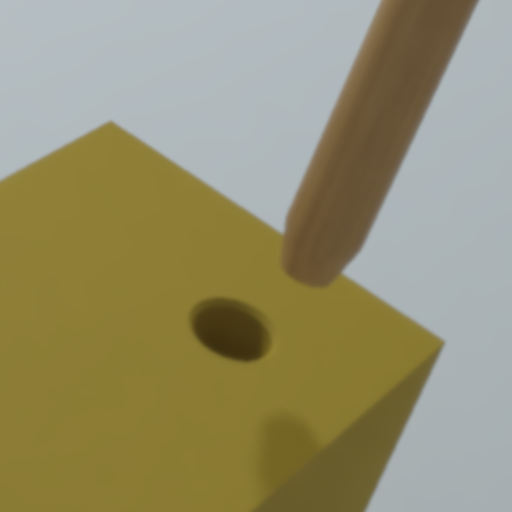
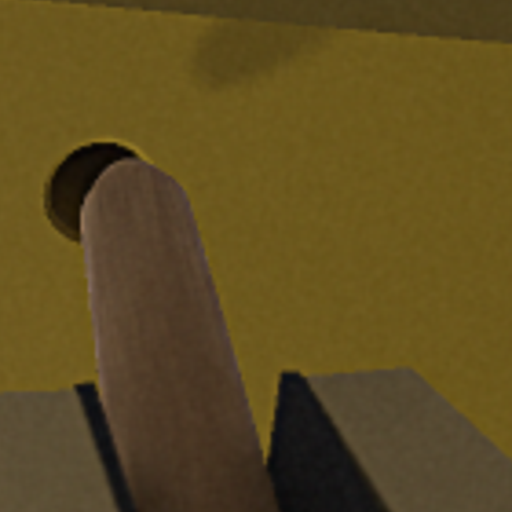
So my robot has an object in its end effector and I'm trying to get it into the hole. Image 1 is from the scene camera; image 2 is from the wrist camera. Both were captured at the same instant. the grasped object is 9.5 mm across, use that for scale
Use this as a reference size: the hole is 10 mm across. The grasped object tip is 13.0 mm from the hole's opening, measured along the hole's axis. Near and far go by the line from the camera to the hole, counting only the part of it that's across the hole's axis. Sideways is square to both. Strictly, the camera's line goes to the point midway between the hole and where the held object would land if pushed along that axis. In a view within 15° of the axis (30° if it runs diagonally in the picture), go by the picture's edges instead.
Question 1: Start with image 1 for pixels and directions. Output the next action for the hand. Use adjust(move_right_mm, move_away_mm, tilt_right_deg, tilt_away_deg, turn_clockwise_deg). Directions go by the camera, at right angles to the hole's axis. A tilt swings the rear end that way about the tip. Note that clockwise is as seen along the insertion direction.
adjust(-5.4, 1.3, -2, -6, 0)

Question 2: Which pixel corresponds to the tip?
[306, 270]

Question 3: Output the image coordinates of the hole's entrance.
[234, 329]

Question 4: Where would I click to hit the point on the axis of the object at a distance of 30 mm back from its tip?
[406, 51]

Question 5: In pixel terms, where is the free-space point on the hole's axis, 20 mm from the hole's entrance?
[282, 201]

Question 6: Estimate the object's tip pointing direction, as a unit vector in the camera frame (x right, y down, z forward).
[-0.30, 0.82, 0.49]

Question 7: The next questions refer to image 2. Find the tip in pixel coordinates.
[130, 192]

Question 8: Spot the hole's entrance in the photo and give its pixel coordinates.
[101, 192]

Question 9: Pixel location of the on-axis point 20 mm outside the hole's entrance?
[142, 285]

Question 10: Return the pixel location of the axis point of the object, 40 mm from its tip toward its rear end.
[179, 432]

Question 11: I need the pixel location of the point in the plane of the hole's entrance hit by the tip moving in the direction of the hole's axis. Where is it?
[104, 138]

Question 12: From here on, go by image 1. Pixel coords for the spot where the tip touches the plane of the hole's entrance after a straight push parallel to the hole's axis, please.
[273, 352]

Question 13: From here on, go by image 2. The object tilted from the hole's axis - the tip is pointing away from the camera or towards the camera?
Away

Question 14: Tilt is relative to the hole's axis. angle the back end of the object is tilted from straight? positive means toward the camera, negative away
+4°
